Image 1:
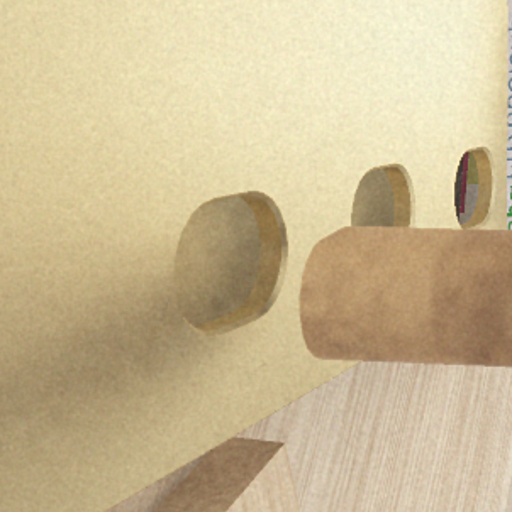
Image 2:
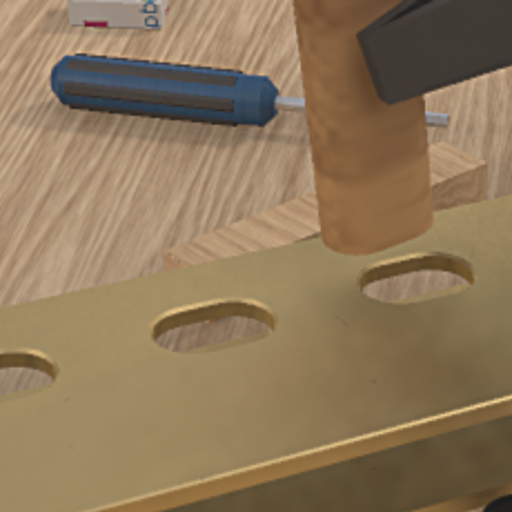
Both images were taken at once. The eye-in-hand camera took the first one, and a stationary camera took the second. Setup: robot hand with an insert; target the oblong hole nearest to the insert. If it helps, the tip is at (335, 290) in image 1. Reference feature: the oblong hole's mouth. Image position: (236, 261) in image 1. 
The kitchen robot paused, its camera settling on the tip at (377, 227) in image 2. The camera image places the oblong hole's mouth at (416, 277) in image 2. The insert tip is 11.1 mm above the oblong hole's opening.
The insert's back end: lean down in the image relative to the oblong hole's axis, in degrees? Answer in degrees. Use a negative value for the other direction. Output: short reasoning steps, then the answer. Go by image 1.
Tip at (335, 290)
20 mm back along its center line: (473, 295)
If it were straight, that would be at (468, 300)
The difference has a component of 5.5 px up in the image
At about 7.26 px/mm, that's 5.5 / 7.26 = 0.8 mm
Its back end leans asin(0.8 / 20) = 2° that way, so its tip points down in the image
=> -2

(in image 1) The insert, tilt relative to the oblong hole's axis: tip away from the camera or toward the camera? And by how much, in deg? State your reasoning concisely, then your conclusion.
If it were straight, the insert would be seen about 62° from end-on
It's seen about 68° from end-on
Its back end leans 68 - 62 = 6° away from the camera, so its tip points toward the camera
=> Toward, 6°

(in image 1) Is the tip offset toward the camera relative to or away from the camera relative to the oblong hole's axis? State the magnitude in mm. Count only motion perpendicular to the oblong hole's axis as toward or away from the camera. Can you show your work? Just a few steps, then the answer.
Image 1: tip at (335, 290), oblong hole at (236, 261)
Image 2: tip at (377, 227), oblong hole at (416, 277)
Let g be the gap along the axis, d the offset away from image 1's camera, and s the offset downward in image 1
s ≈ 3.1 mm
In image 1 it looks 13.5 mm out along the axis: 0.84 g + 0.55 d - 0.01 s = 13.5
In image 2 it looks -8.3 mm across the axis (right is positive): -0.97 d - 0.26 s = -8.3
Solving: g = 11.0 mm, d = 7.7 mm
=> Away, 7.7 mm

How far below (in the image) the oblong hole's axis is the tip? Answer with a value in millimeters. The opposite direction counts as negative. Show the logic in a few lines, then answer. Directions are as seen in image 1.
Tip at (335, 290), oblong hole at (236, 261)
Gap along the axis ≈ 11.1 mm
Pushed straight in, it lands at (265, 285)
Its miss has a component of 21.8 px down in the image
Scale that way ≈ 7.12 px/mm
Offset = 21.8 / 7.12 = 3.1 mm
=> +3.1

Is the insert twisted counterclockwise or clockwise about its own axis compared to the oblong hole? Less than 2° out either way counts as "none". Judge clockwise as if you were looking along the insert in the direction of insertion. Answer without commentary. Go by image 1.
Counterclockwise

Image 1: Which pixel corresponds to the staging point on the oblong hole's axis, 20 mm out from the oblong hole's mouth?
(370, 270)

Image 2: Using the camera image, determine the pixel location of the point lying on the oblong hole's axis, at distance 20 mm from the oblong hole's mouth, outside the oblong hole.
(418, 191)

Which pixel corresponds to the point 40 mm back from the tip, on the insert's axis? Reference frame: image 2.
(360, 51)

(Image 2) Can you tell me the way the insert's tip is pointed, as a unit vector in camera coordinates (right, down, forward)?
[0.03, 0.76, 0.65]

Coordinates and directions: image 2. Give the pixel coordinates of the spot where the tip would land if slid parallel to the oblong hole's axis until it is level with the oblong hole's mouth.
(377, 273)

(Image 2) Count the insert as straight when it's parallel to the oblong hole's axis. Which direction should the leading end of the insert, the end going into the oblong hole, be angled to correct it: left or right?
left

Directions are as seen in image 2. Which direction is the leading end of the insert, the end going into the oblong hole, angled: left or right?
right
